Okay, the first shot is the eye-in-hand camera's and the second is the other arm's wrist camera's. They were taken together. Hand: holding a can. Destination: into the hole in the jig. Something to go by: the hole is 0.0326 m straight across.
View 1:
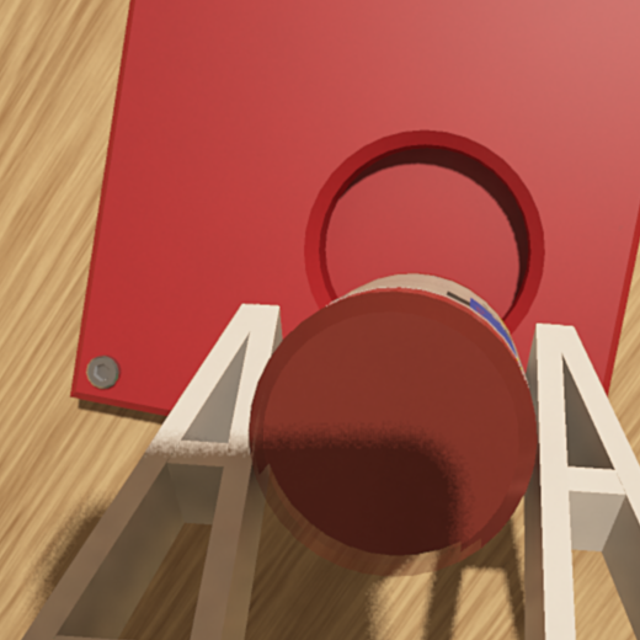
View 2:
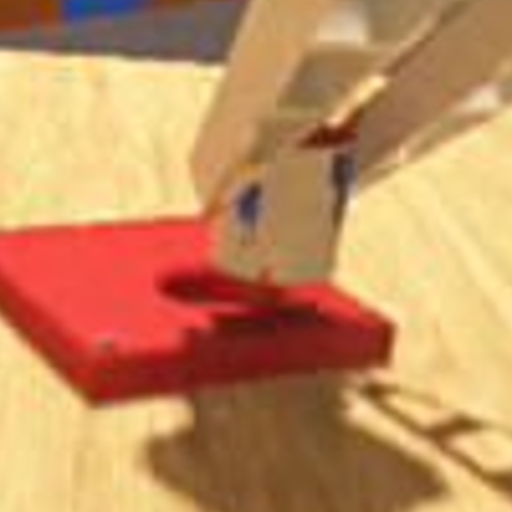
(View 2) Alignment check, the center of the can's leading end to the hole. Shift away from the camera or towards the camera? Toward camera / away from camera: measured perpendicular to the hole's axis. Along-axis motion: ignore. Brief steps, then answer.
Leading end at [269, 289], hole at [223, 286]
Gap along the axis ≈ 5.2 mm
Pushed straight in, it lands at [266, 310]
Its miss has a component of 18.9 px towards the camera
Scale that way ≈ 1.35 px/mm
Offset = 18.9 / 1.35 = 14.0 mm
So: away
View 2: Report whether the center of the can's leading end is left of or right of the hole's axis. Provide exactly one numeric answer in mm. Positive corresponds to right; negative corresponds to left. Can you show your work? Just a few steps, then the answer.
Leading end at [269, 289], hole at [223, 286]
Gap along the axis ≈ 5.2 mm
Pushed straight in, it lands at [266, 310]
Its miss has a component of 46.1 px right
Scale that way ≈ 4.0 px/mm
Offset = 46.1 / 4.0 = 11.5 mm
So: 11.5
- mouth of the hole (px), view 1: [423, 252]
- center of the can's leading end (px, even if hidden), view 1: [414, 375]
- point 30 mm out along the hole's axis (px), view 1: [411, 258]
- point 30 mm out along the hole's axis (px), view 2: [235, 165]
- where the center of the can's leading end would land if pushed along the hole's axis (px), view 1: [416, 370]
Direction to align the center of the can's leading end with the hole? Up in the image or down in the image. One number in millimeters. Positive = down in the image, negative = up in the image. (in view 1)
-18.1
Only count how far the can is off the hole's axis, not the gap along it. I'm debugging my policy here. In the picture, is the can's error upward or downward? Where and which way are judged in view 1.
Downward
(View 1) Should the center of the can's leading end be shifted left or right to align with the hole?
right
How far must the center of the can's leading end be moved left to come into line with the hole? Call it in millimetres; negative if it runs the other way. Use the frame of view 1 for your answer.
-1.0
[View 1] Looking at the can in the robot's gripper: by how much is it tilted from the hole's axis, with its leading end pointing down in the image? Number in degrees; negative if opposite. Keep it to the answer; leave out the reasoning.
0
